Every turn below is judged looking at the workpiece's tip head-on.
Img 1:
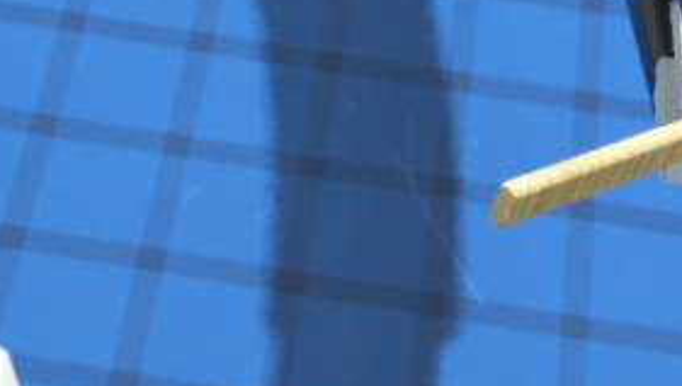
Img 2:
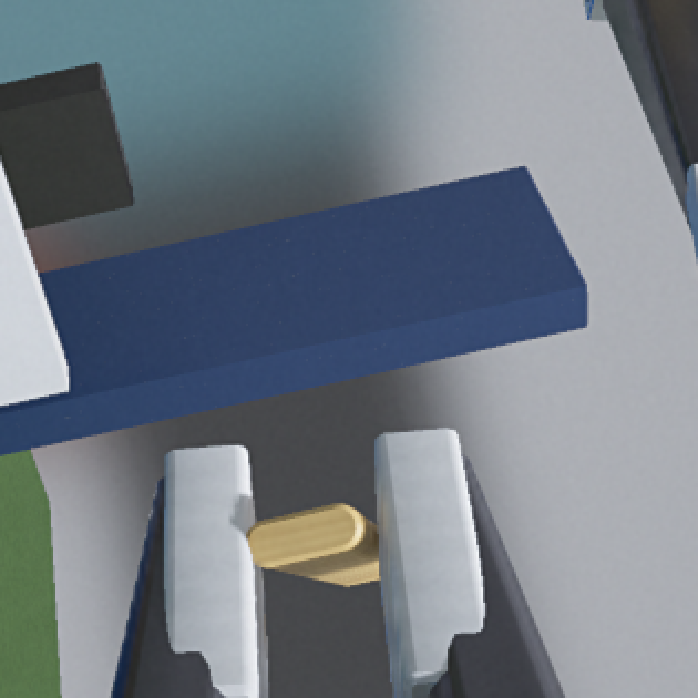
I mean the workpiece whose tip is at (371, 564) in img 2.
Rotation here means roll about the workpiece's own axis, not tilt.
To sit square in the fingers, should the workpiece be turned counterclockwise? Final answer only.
Yes

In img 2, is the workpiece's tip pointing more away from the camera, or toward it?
Away
